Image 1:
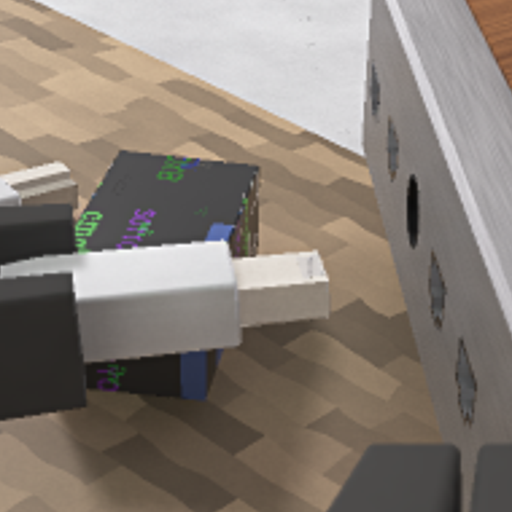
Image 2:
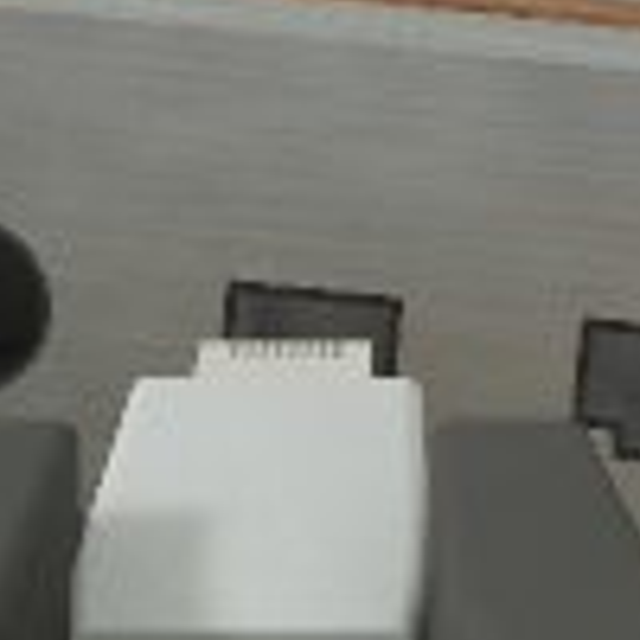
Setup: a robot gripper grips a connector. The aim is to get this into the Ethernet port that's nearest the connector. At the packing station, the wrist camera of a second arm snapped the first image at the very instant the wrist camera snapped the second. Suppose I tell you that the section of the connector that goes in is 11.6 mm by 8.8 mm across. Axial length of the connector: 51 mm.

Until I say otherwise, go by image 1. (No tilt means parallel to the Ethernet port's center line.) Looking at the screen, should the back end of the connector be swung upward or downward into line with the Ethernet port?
upward
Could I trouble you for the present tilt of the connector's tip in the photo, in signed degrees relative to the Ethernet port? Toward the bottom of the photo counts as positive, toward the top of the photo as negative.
-5°
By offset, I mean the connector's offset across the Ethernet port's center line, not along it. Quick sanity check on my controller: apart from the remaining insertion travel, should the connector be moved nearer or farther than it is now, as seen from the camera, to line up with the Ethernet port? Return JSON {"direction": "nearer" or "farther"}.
{"direction": "farther"}
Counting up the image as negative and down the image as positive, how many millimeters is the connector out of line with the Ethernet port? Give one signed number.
-1.3 mm
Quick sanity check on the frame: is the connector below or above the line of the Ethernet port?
Above
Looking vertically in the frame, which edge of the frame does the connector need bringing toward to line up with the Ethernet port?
The bottom edge
